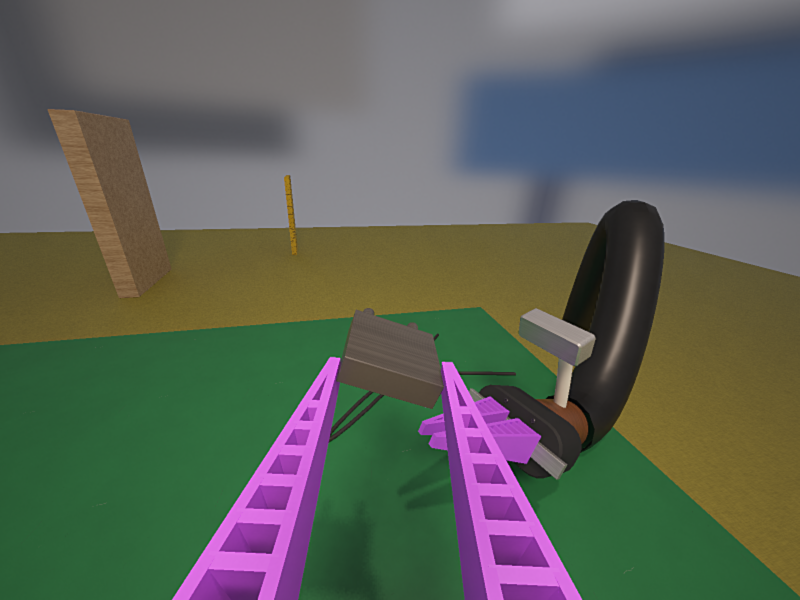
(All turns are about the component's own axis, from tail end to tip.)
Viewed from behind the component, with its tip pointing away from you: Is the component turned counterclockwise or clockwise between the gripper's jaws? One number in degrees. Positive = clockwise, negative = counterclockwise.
18.3
